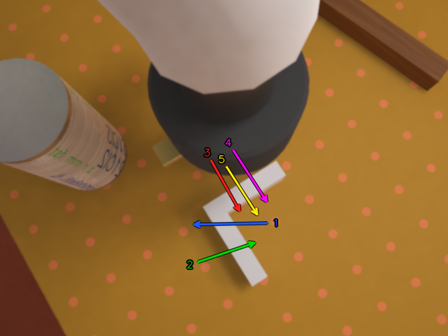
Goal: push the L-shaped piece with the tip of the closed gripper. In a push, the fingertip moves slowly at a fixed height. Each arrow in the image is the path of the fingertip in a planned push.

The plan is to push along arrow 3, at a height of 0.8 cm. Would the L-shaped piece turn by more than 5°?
No

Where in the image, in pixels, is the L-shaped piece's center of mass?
[242, 217]
